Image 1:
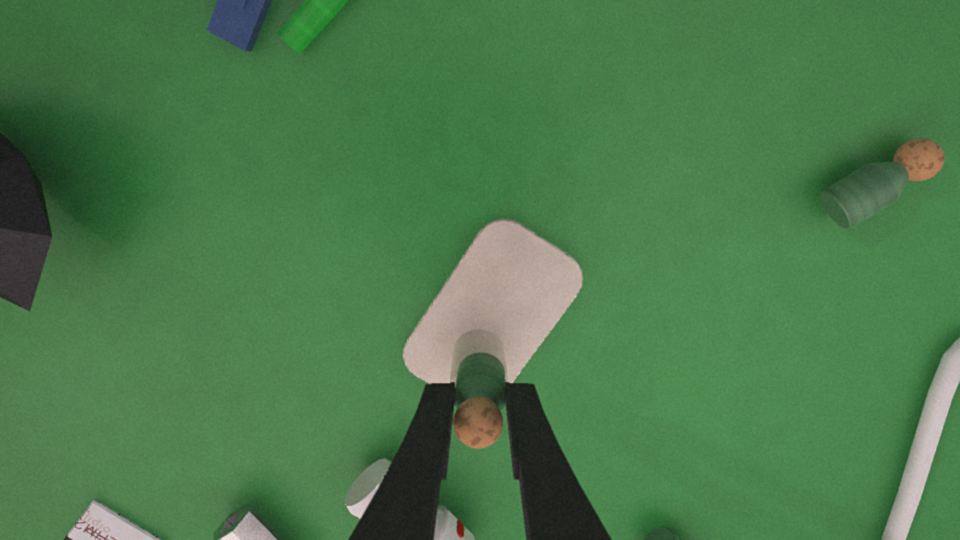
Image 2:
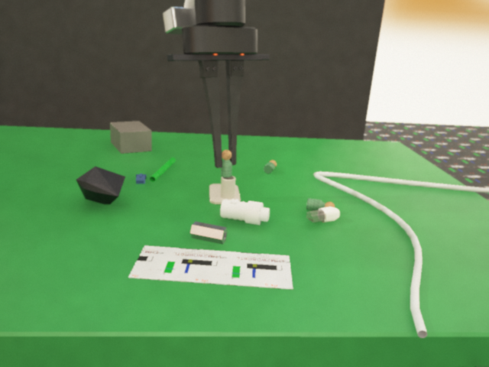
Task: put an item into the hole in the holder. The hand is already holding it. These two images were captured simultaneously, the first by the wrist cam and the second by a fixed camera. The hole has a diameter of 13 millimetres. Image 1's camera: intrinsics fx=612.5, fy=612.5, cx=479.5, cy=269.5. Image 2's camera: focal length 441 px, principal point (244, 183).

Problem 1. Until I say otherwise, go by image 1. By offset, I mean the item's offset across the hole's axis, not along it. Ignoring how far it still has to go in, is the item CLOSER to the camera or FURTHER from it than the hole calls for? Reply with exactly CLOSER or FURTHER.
CLOSER
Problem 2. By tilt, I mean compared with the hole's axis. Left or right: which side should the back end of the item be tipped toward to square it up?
Right
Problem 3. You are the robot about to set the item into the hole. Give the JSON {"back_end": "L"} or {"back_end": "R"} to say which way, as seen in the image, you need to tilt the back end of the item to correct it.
{"back_end": "R"}
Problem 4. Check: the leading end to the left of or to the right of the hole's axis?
right
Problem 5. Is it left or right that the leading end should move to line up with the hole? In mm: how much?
left, 0.7 mm
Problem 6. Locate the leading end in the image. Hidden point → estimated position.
(481, 373)
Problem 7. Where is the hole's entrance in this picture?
(478, 390)
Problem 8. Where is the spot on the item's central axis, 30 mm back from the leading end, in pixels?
(477, 435)
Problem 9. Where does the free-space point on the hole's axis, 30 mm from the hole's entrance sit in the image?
(479, 456)
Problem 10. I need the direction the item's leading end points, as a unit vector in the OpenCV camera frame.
[0.03, -0.29, 0.96]
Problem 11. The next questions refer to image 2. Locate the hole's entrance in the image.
(228, 177)
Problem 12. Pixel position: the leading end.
(226, 175)
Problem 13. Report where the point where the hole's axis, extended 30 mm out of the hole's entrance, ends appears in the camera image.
(229, 151)
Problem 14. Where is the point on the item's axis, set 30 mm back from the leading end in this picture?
(226, 150)
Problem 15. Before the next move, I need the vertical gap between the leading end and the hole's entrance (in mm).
0.4 mm
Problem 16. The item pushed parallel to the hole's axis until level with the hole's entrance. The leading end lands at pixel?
(226, 176)
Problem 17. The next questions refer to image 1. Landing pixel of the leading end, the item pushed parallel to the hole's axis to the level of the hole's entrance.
(481, 372)
